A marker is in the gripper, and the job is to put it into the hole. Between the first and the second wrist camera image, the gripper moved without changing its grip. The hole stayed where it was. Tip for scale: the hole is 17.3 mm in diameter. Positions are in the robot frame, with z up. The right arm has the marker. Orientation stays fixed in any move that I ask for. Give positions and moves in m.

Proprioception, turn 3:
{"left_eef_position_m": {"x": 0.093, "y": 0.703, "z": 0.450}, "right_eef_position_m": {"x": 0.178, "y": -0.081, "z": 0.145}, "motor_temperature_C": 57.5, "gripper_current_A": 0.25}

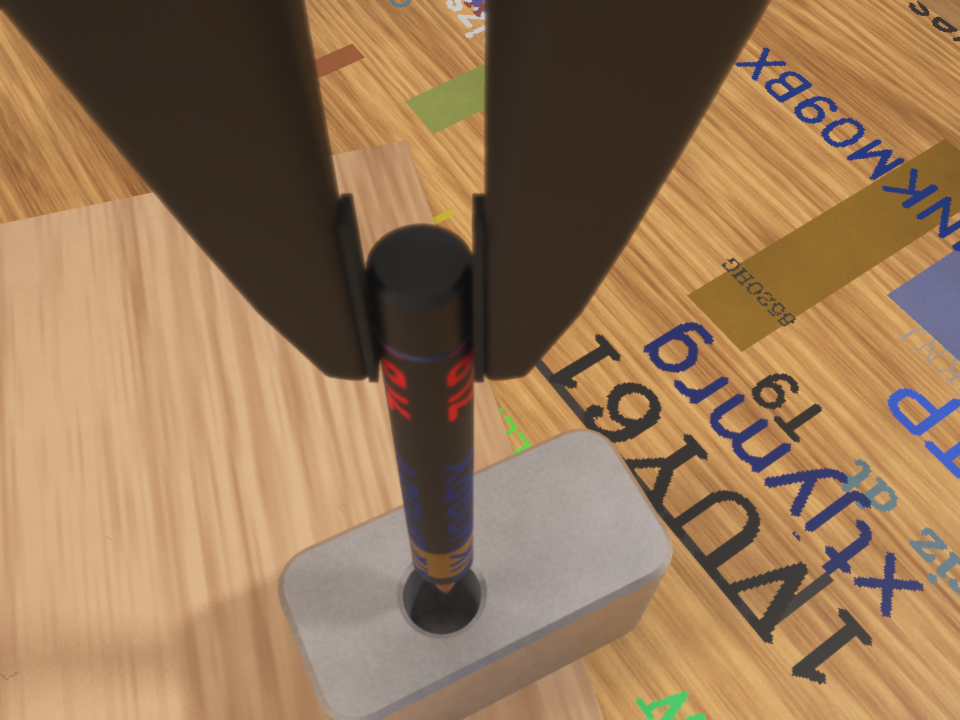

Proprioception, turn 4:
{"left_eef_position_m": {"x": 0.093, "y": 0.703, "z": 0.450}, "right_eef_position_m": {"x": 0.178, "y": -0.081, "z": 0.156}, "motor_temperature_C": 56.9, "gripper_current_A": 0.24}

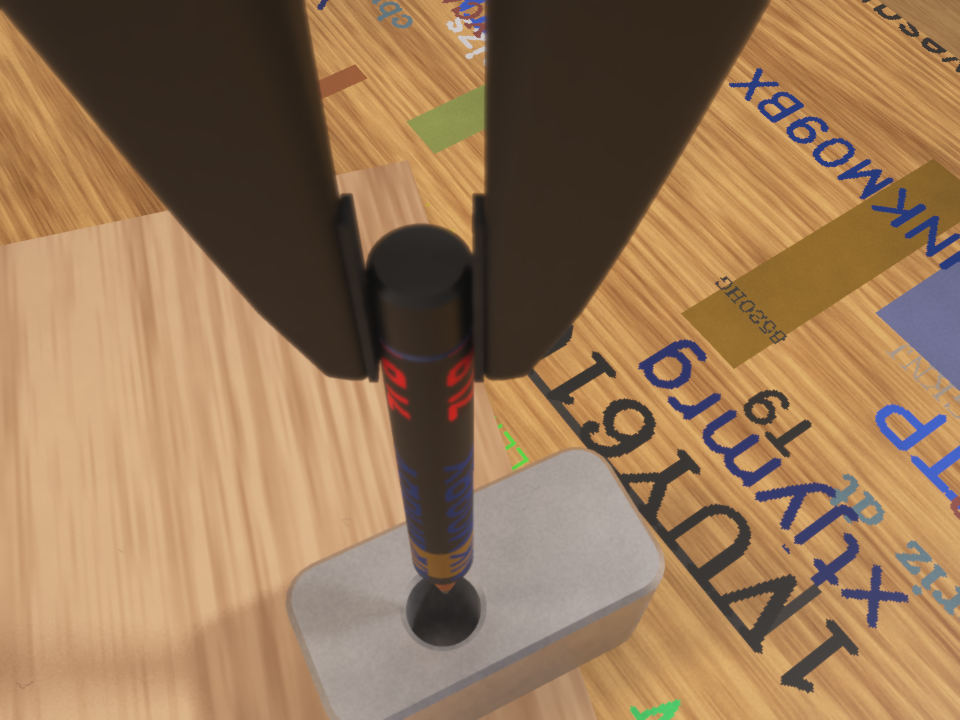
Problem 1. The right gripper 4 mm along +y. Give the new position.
{"x": 0.178, "y": -0.077, "z": 0.156}
